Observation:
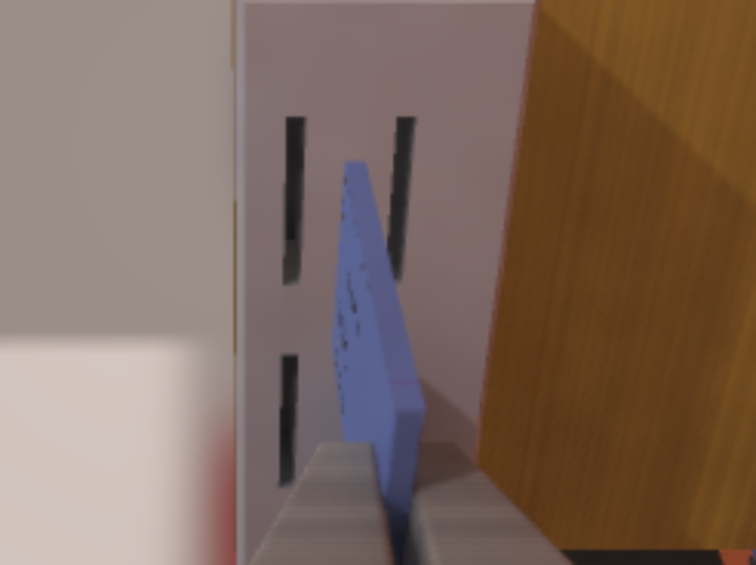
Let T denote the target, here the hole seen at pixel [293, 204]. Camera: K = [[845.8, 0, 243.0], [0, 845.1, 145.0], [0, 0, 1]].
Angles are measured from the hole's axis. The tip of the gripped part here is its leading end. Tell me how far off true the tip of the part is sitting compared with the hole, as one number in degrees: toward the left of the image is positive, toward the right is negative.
-2°
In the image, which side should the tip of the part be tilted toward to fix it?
Left
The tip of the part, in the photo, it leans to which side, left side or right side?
right
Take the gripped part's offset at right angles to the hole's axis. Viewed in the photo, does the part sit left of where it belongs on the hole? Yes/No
No
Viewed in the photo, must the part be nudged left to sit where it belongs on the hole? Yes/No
Yes
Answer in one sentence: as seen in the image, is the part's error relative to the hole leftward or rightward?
Its error is rightward.
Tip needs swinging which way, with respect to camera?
Away from the camera.
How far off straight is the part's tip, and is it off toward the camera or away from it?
7°, toward the camera
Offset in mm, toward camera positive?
2.8 mm
